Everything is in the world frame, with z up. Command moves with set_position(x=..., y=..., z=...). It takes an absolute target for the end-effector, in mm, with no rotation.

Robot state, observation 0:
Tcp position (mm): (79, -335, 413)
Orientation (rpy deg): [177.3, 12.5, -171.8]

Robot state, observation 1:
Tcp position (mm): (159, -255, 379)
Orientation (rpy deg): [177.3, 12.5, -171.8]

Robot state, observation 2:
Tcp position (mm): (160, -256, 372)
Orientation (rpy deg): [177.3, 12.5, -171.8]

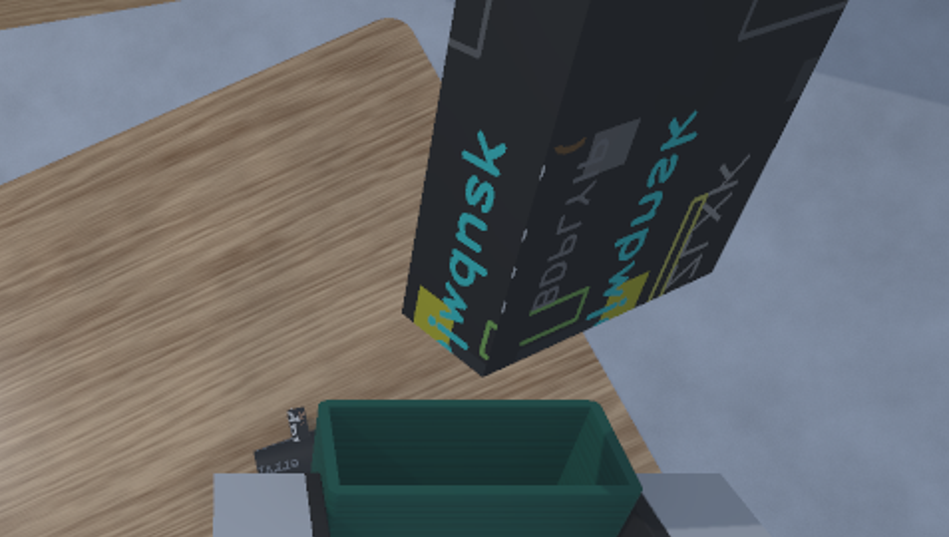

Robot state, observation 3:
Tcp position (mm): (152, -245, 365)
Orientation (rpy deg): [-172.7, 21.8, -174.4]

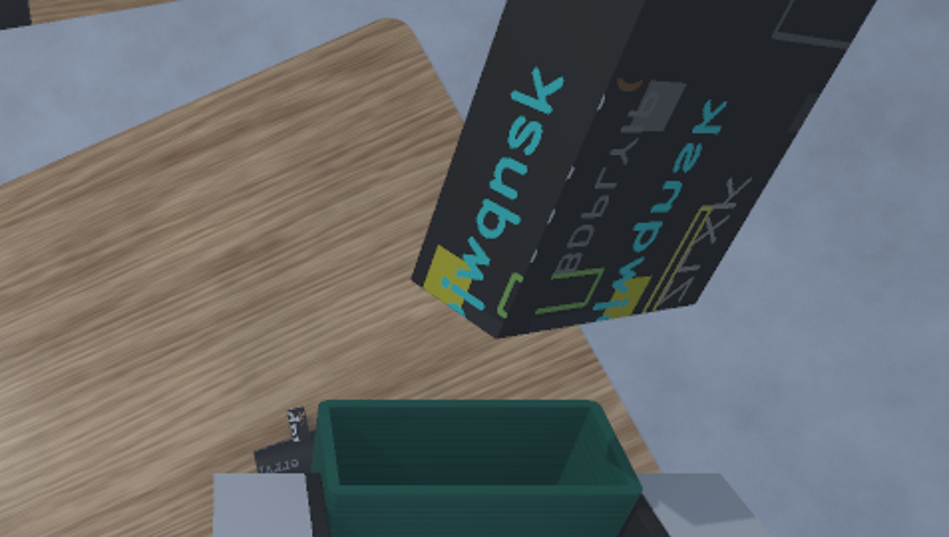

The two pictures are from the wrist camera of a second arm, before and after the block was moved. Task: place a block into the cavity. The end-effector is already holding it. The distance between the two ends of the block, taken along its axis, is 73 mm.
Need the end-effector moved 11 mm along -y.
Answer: set_position(x=152, y=-256, z=365)
